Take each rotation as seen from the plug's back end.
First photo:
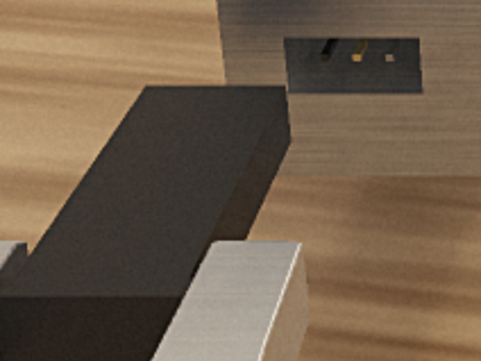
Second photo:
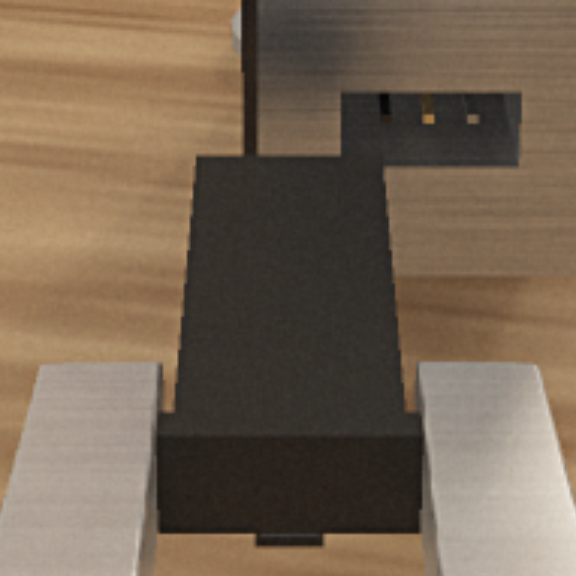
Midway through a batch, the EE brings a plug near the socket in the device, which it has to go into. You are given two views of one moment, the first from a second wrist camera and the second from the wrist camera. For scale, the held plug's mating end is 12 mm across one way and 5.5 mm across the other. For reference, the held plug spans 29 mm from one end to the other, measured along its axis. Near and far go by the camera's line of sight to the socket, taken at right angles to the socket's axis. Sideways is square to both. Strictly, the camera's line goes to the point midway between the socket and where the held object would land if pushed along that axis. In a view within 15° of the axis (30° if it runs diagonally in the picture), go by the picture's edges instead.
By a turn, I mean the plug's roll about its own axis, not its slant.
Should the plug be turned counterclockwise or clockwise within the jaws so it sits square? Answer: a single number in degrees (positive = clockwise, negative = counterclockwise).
0
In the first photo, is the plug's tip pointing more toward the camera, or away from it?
Away
